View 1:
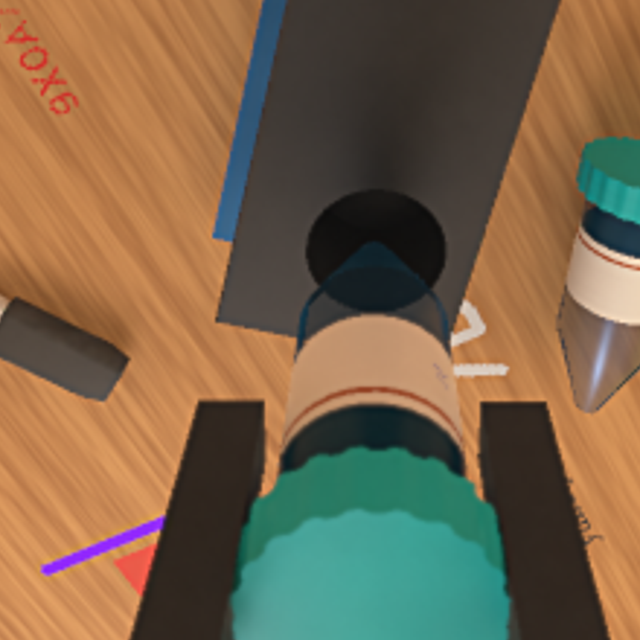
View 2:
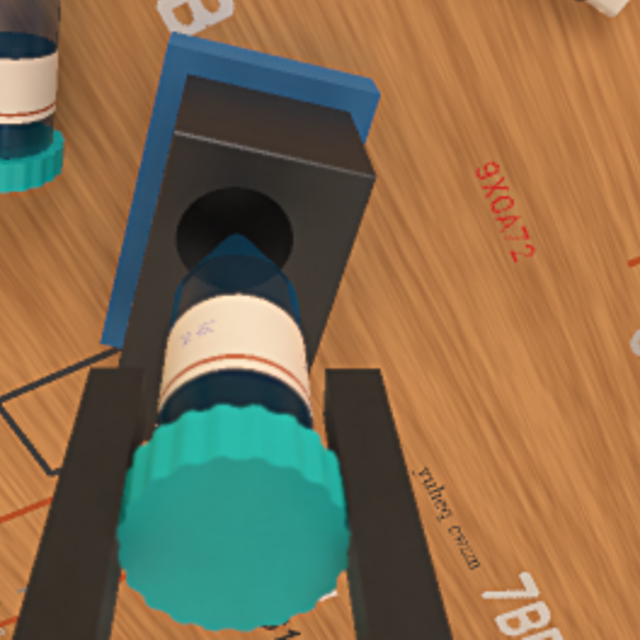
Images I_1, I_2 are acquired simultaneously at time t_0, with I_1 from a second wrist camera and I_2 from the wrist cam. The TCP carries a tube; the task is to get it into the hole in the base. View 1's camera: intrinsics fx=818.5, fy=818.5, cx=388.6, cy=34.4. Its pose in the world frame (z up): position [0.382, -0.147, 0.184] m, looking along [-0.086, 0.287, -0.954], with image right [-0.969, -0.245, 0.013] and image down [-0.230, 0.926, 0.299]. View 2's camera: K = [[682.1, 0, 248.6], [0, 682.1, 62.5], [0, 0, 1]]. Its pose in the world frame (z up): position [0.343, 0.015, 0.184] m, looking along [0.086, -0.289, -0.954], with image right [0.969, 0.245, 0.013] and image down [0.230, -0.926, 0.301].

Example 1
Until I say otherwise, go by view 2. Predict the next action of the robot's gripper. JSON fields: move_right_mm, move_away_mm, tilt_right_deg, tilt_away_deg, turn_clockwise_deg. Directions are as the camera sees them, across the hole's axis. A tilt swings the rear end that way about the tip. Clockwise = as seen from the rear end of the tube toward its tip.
{"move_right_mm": -0.4, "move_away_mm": -0.4, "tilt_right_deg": 0, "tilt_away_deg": 0, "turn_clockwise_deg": 0}
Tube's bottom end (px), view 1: [374, 256]
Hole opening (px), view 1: [376, 252]
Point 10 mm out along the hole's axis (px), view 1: [376, 284]
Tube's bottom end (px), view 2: [236, 246]
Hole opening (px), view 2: [234, 239]
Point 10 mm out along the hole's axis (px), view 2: [234, 266]
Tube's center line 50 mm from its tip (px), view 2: [234, 432]
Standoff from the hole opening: 2 mm
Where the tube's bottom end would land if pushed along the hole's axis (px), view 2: [236, 241]
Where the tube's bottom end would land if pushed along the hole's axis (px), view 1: [374, 250]
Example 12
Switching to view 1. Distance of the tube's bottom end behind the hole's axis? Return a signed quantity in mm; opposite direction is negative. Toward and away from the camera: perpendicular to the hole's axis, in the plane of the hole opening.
0
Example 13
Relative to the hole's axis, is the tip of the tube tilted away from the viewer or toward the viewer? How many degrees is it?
Toward, 0.1 degrees
